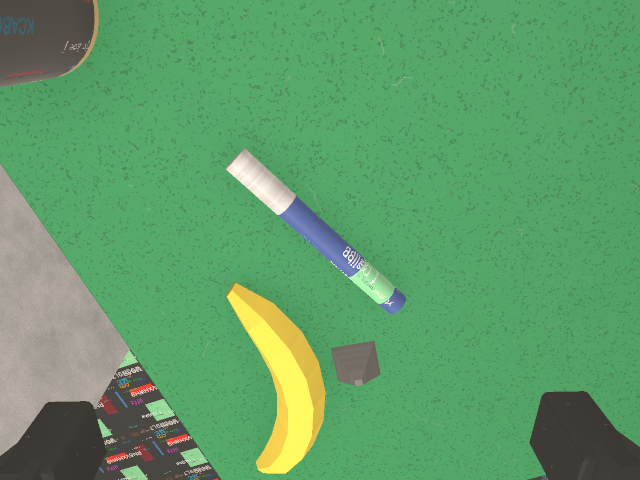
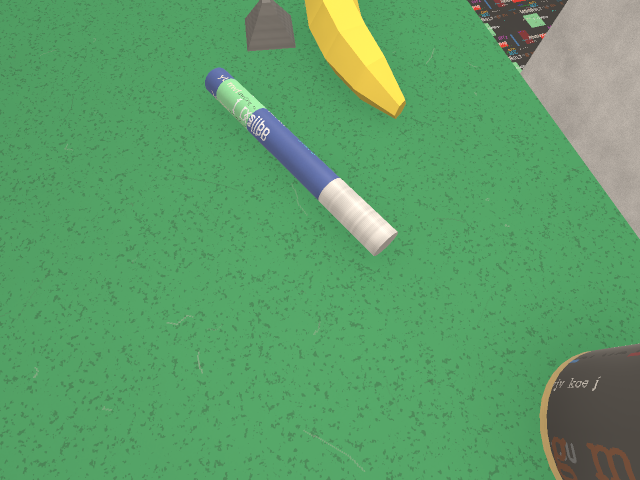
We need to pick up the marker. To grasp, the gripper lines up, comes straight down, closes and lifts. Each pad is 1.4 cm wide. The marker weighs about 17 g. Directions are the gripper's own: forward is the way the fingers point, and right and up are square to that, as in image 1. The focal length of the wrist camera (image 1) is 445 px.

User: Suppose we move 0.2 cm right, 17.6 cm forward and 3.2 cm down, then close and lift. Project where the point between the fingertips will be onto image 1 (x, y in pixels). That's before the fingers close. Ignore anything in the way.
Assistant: (318, 237)

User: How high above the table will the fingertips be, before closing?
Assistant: 0.6 cm

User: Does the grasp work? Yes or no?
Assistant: Yes

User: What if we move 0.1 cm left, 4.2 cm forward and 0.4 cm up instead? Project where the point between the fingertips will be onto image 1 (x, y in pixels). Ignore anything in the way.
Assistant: (313, 309)

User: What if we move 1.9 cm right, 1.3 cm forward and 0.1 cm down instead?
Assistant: (392, 384)
